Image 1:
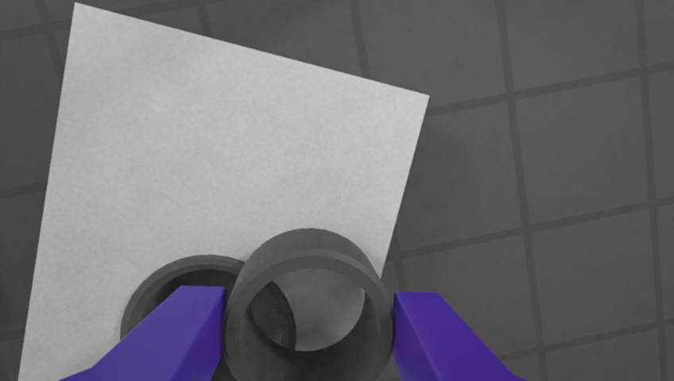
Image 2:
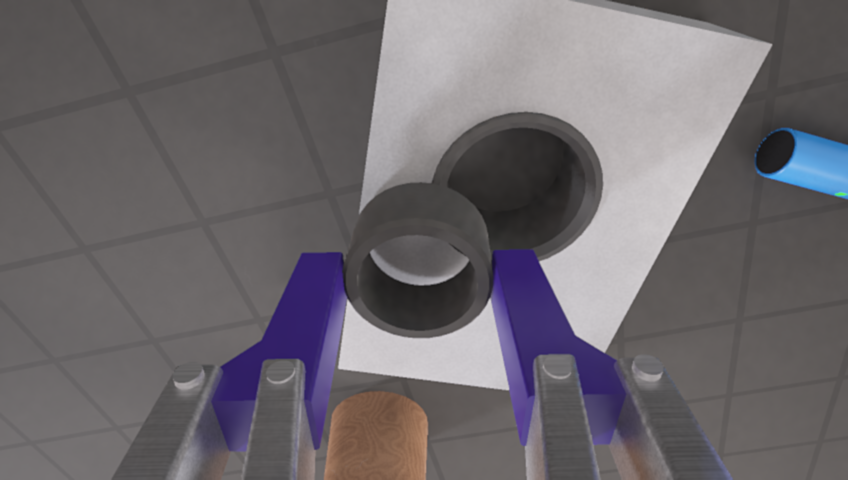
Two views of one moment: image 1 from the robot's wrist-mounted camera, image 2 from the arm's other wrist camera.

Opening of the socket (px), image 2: [516, 198]
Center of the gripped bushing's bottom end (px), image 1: [308, 297]
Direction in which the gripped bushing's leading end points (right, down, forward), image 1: [-0.10, -0.14, 0.98]
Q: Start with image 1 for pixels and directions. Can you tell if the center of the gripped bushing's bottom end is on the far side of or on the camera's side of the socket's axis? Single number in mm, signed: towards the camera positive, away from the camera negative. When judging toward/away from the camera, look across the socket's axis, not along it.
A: +18
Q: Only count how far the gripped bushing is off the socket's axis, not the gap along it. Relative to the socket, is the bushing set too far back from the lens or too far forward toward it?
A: Too far forward toward the lens, 18 mm.
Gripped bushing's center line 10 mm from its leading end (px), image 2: [418, 265]
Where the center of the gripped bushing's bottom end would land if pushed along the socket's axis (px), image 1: [308, 295]
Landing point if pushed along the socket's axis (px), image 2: [420, 239]
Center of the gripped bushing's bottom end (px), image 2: [420, 242]
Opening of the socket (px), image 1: [208, 340]
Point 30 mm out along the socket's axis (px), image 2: [541, 268]
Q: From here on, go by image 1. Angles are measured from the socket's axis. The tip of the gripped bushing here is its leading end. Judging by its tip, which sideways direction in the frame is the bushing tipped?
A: Left
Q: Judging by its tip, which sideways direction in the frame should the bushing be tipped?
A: Right
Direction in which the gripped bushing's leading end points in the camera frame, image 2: [0.04, -0.54, 0.84]
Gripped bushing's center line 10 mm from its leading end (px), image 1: [309, 316]
